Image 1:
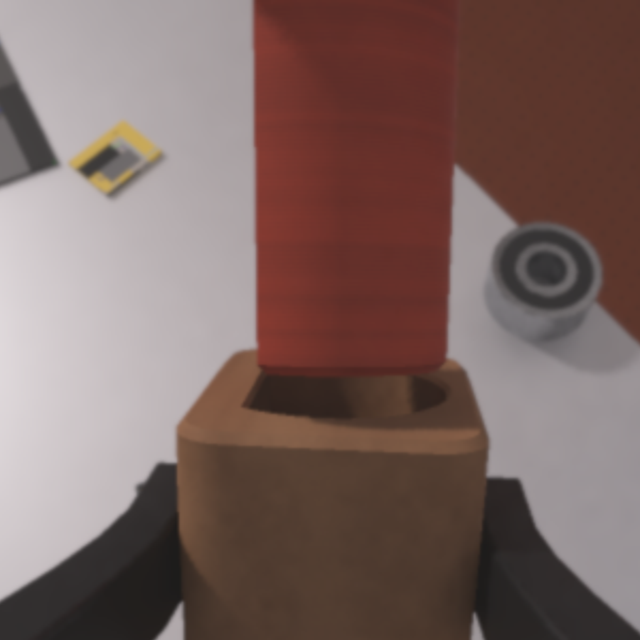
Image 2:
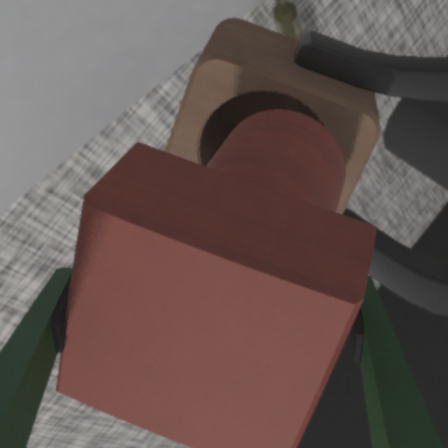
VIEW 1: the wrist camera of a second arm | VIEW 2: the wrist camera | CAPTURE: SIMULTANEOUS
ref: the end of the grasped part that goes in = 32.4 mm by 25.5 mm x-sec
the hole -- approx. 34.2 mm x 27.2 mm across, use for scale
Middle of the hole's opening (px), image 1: [329, 384]
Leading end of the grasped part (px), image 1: [328, 367]
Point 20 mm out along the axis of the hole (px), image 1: [332, 242]
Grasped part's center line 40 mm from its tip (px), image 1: [330, 50]
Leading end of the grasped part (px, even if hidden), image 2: [283, 166]
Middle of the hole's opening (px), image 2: [263, 153]
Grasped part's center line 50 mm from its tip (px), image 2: [232, 268]
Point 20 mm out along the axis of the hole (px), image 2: [256, 188]
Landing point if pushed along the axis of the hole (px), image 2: [284, 160]
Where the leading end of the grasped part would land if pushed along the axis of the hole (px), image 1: [328, 395]

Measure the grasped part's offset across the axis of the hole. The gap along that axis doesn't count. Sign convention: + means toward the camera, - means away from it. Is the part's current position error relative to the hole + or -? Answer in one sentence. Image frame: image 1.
The error is +.

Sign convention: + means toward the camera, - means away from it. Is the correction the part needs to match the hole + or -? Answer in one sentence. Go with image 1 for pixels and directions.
The correction is -.

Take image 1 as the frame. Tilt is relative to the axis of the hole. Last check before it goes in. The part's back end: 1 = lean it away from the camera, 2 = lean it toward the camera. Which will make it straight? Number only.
2

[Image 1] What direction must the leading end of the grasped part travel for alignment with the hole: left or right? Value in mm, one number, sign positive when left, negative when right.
0

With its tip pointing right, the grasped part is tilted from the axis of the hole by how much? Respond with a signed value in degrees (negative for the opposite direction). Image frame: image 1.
1

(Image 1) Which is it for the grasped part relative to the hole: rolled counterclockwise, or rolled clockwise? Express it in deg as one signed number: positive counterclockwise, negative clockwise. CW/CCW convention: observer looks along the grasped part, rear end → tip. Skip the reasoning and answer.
5

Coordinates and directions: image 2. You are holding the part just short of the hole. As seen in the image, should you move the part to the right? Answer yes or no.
No
